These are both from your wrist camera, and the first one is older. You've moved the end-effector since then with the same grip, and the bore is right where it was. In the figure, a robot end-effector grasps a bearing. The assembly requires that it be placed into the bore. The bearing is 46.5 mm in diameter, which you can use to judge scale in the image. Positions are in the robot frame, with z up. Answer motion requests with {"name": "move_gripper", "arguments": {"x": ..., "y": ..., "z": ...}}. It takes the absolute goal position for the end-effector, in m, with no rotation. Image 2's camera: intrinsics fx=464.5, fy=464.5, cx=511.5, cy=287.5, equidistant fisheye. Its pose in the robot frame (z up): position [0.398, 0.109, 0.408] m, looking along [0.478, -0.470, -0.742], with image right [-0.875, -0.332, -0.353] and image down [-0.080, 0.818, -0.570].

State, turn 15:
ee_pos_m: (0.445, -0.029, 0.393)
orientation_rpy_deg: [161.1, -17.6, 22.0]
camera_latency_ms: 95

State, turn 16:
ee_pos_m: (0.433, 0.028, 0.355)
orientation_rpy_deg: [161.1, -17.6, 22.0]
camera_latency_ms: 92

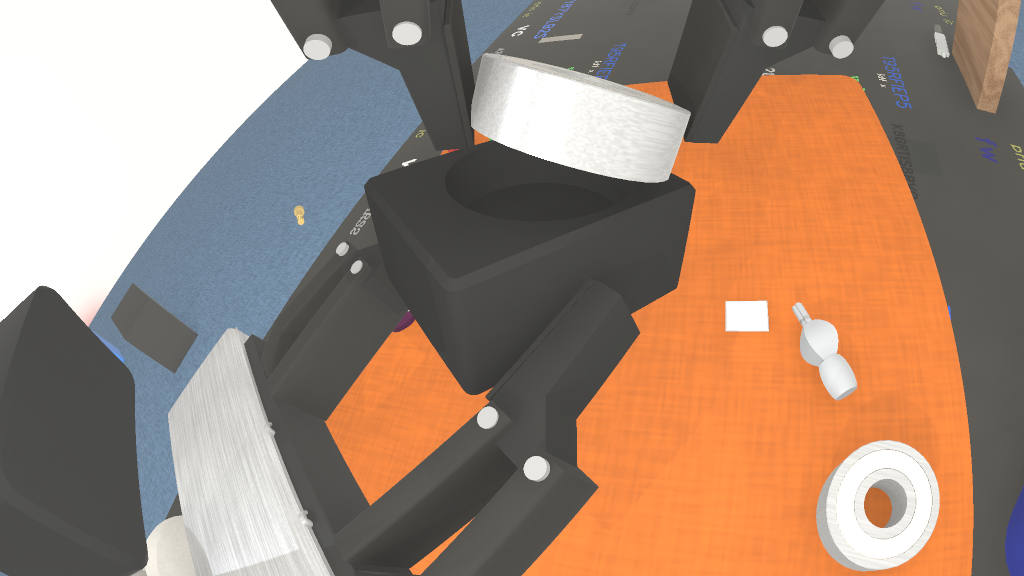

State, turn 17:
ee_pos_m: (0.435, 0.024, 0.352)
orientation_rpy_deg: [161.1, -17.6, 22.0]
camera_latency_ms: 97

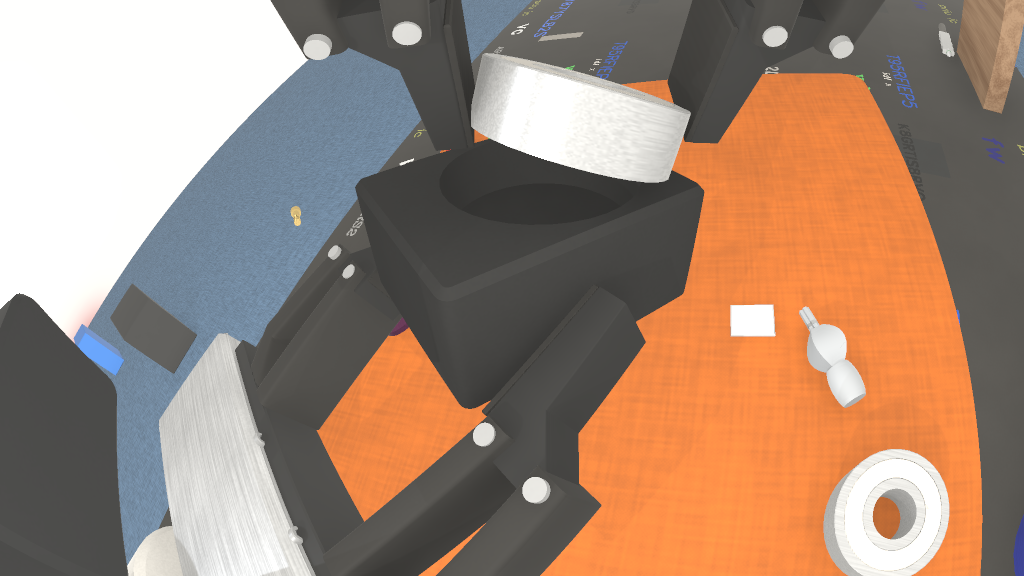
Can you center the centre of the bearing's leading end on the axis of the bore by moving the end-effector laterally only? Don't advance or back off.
{"name": "move_gripper", "arguments": {"x": 0.442, "y": 0.025, "z": 0.354}}
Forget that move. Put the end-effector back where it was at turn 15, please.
{"name": "move_gripper", "arguments": {"x": 0.445, "y": -0.029, "z": 0.393}}
